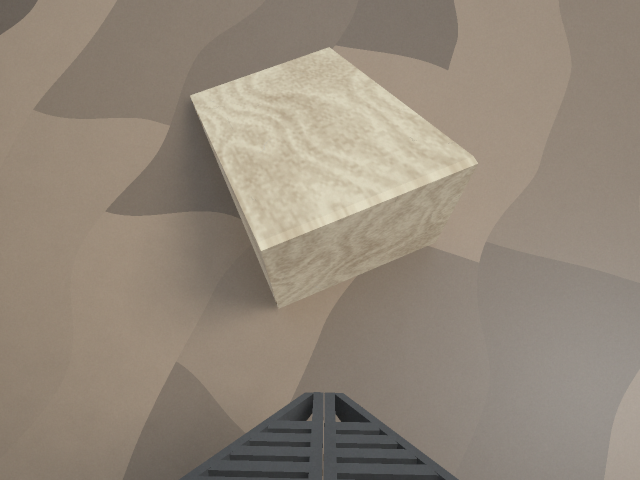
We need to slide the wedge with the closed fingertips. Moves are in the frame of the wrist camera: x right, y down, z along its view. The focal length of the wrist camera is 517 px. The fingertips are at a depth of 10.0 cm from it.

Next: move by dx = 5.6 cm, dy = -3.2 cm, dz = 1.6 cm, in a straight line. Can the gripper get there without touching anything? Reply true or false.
true
